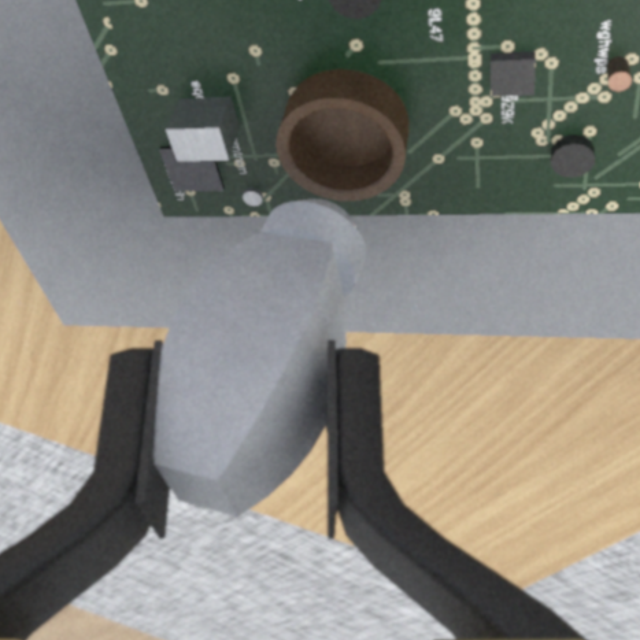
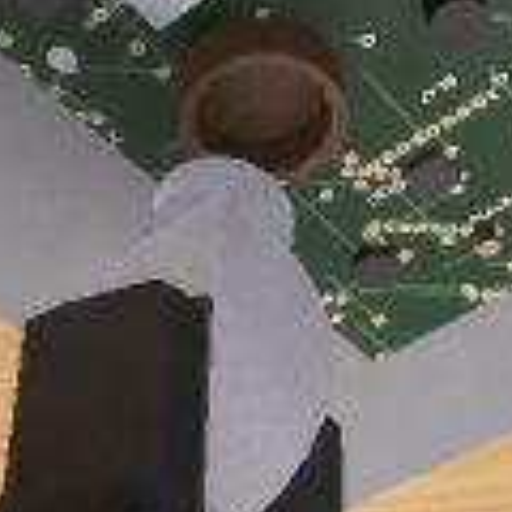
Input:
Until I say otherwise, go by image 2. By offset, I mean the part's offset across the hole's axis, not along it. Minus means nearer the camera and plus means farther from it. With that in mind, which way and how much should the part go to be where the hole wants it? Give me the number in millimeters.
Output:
-1.8 mm

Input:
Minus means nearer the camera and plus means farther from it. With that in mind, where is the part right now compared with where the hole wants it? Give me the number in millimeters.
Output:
+1.8 mm

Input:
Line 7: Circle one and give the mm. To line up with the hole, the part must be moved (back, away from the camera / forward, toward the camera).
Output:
Forward, toward the camera, 1.8 mm

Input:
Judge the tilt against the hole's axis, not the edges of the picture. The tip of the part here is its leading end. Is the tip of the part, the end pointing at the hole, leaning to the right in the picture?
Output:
Yes

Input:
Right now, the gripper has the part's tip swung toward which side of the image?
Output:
Right

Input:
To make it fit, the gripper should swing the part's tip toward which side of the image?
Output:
Left

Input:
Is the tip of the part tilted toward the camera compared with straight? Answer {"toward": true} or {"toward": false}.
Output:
{"toward": false}

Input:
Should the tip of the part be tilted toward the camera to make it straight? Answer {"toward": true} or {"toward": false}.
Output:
{"toward": true}

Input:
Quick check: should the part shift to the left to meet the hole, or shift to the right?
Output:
It should shift to the right.

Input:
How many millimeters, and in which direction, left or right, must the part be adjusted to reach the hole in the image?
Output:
5.3 mm, right

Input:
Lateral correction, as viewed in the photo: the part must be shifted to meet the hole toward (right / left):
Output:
Right
